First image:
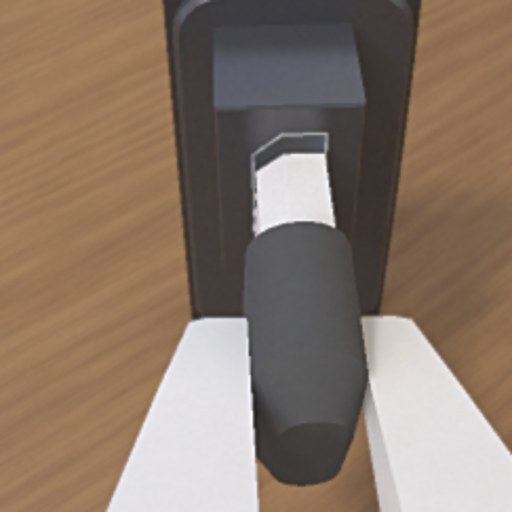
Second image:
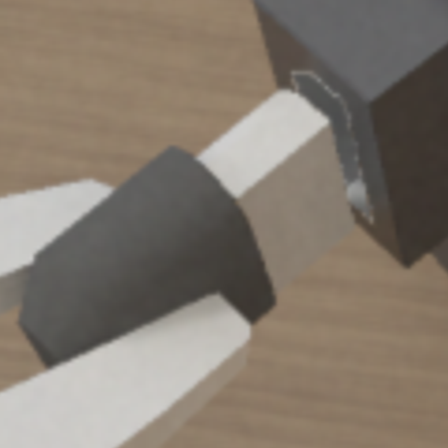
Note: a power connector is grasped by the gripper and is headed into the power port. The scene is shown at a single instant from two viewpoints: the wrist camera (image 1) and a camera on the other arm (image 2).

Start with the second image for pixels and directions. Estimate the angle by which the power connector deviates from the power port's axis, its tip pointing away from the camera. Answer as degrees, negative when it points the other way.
0

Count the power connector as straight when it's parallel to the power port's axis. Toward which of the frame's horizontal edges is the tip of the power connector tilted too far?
Toward the top edge

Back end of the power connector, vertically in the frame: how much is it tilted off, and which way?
2°, down

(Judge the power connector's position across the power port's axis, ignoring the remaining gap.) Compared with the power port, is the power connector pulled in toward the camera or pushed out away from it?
Pushed out

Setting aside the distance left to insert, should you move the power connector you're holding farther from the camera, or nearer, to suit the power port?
Nearer

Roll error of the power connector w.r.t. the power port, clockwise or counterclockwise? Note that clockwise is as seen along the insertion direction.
clockwise
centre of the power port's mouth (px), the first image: (288, 193)
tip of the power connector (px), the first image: (286, 207)
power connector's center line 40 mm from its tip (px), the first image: (309, 453)
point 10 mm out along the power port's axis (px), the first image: (292, 245)
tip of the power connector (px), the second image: (318, 152)
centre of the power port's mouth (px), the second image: (331, 140)
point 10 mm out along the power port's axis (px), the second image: (267, 190)
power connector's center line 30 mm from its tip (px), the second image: (124, 311)
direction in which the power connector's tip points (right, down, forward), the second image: [0.70, -0.66, 0.26]
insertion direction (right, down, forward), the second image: [0.72, -0.64, 0.27]
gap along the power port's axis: 0.19 cm
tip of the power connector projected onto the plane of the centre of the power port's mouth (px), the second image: (330, 143)
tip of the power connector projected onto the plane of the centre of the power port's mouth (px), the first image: (285, 198)
